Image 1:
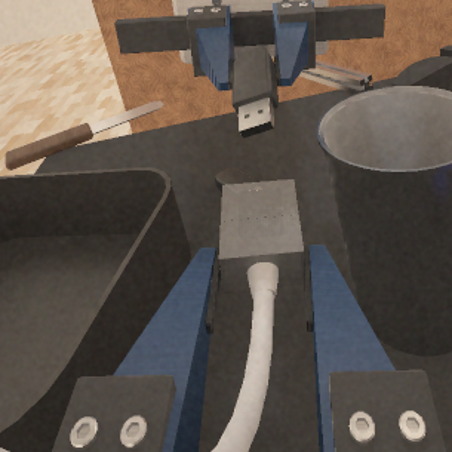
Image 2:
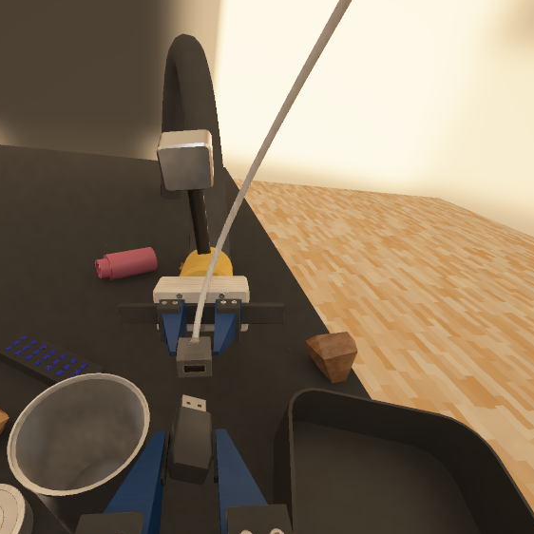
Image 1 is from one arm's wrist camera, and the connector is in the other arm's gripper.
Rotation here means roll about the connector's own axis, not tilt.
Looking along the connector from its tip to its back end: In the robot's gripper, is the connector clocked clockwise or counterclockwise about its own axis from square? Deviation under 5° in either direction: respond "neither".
Counterclockwise
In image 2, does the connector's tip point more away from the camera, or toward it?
Away
